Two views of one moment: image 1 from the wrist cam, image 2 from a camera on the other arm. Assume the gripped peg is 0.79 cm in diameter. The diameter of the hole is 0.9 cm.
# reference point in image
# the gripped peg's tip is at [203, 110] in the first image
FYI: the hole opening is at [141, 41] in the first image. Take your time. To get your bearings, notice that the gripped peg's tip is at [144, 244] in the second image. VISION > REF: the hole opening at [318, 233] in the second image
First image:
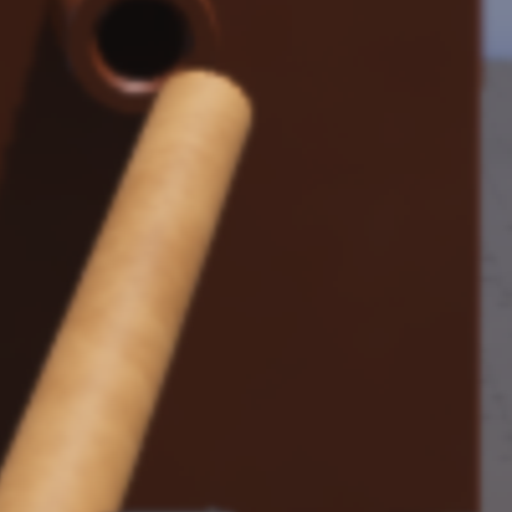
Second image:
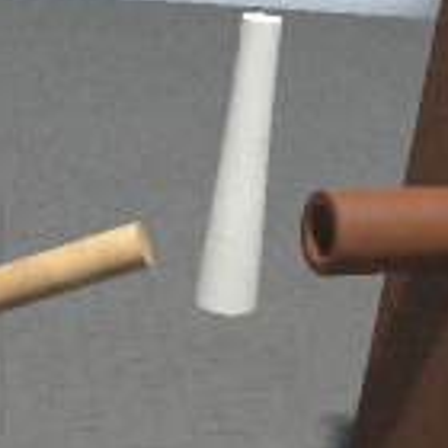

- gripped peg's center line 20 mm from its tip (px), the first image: [143, 270]
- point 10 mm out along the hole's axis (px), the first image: [152, 58]
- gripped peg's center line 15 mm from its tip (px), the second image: [64, 269]
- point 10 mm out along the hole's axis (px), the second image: [268, 234]
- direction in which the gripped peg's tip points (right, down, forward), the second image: [0.93, -0.26, -0.25]
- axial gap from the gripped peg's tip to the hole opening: 33.5 mm
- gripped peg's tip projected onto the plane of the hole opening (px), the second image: [322, 238]
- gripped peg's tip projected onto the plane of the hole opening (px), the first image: [156, 45]
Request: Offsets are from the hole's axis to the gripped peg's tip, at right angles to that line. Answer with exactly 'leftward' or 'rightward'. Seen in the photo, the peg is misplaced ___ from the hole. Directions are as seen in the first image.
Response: rightward
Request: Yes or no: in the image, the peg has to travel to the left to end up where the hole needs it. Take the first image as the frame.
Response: Yes
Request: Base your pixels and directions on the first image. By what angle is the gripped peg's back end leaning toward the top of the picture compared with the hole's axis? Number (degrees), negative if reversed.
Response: -26.0
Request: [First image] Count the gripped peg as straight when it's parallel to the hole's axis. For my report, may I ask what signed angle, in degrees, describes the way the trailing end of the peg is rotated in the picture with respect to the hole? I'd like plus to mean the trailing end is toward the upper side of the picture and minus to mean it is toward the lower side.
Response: -26.0°
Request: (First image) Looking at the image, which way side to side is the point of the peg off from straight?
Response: Right
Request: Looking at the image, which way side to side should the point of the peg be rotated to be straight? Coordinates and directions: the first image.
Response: Left
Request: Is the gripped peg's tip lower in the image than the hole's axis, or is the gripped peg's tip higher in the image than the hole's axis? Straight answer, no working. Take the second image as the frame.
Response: lower
